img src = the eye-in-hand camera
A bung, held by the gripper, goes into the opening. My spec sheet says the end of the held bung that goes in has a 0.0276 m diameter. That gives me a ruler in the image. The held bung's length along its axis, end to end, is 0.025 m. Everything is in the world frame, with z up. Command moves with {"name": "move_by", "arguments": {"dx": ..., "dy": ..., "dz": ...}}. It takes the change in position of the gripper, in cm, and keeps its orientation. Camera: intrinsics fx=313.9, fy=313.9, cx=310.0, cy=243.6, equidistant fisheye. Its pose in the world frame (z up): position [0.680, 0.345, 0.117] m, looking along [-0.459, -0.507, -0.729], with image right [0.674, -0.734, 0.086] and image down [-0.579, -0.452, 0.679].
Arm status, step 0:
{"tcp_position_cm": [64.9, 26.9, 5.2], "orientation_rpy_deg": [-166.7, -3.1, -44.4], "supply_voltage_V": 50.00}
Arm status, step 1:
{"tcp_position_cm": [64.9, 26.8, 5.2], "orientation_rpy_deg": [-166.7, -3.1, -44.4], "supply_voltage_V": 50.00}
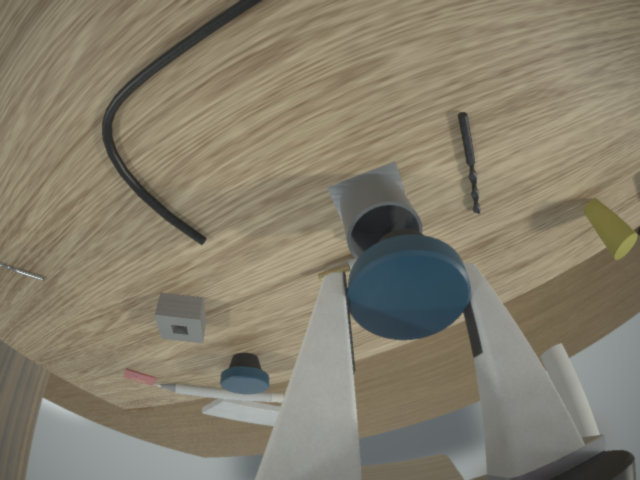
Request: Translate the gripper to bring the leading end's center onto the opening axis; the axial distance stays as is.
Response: {"name": "move_by", "arguments": {"dx": -0.3, "dy": 0.3, "dz": 0.0}}
